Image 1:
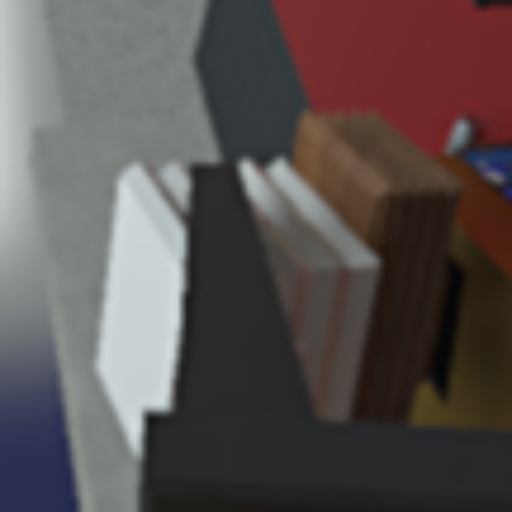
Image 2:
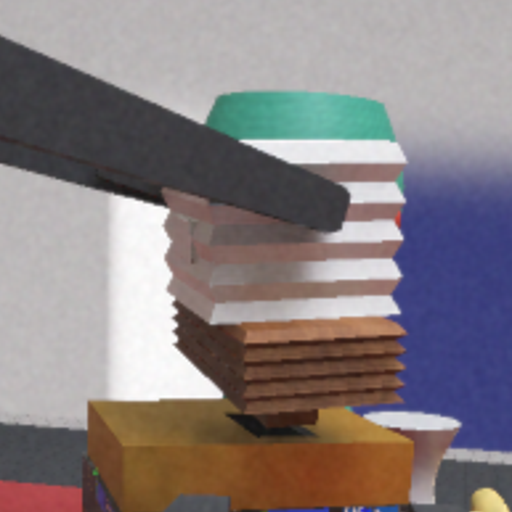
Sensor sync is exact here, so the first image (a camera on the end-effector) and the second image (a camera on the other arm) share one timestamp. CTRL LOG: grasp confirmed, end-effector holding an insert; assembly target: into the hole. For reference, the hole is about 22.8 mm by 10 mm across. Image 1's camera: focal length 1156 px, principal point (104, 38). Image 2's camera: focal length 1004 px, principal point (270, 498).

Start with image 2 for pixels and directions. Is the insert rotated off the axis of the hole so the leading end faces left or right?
right

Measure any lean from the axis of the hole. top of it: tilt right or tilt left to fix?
right

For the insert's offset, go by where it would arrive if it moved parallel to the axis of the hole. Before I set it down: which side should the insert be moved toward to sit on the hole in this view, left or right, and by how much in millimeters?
Left, 0.8 millimeters

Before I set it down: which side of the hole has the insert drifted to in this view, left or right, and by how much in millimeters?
Right, 0.8 millimeters

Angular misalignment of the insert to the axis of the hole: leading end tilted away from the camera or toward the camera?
away

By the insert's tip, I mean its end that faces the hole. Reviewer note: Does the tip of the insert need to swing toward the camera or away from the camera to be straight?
The tip needs to swing 6° toward the camera.

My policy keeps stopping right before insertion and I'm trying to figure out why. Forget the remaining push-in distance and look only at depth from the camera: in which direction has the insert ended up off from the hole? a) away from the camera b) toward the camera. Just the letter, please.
b

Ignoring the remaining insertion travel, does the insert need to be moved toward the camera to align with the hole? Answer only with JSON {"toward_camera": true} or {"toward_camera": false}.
{"toward_camera": false}

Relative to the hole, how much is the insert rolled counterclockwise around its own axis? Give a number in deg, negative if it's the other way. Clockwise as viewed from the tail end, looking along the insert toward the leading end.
0

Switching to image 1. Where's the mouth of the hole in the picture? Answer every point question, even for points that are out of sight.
(438, 319)

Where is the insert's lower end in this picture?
(423, 309)

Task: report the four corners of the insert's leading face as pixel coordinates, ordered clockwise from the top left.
(421, 235), (451, 264), (425, 383), (396, 349)

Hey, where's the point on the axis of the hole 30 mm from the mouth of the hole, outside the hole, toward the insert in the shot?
(262, 336)

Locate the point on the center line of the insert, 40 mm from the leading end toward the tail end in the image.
(191, 324)

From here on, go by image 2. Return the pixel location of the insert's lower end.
(274, 411)

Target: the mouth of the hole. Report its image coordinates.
(269, 424)

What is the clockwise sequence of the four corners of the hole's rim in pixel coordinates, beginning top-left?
(228, 413), (276, 413), (313, 435), (260, 436)

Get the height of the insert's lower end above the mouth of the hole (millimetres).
2.9 mm

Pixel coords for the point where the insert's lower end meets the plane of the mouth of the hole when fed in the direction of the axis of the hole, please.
(273, 426)

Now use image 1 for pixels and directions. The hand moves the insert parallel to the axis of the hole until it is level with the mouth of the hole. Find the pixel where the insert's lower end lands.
(439, 307)

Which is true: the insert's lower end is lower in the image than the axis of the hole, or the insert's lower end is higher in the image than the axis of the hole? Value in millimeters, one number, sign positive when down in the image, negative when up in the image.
-1.9

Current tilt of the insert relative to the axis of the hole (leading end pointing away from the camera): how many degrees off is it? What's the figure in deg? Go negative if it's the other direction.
+6

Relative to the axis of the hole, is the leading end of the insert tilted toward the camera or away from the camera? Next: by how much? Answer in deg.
away, 6°
